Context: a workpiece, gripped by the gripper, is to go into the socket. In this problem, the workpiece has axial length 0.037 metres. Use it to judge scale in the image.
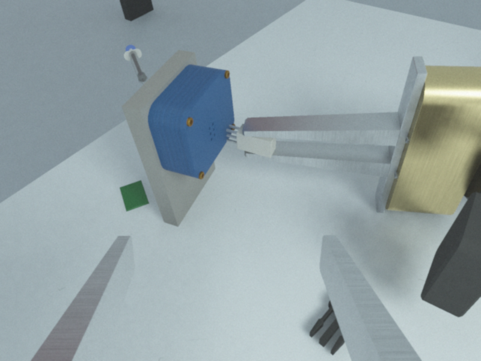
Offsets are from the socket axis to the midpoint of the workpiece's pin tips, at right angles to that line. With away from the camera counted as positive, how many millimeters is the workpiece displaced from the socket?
25.9 mm
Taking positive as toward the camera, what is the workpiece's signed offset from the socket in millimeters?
-25.9 mm
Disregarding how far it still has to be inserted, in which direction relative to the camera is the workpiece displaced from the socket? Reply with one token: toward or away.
away
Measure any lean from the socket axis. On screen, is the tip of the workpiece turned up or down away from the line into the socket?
up
